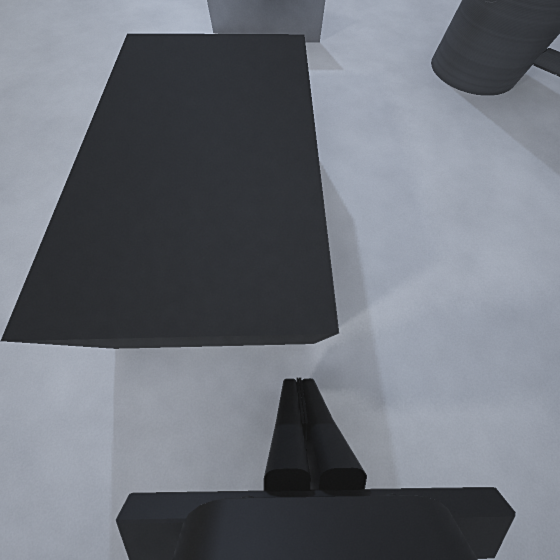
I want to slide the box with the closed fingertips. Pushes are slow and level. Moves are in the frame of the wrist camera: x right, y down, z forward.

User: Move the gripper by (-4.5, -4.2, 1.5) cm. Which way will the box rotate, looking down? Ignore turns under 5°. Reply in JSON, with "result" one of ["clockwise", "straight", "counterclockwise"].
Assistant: {"result": "clockwise"}

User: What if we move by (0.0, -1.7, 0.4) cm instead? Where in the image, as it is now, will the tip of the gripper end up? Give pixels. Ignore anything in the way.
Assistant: (297, 353)

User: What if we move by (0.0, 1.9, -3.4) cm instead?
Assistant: (307, 508)

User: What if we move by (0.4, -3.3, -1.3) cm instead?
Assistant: (311, 327)

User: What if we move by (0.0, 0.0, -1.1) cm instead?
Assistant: (300, 406)

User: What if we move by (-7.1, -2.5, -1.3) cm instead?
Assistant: (128, 348)

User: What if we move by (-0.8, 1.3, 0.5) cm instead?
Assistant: (280, 414)
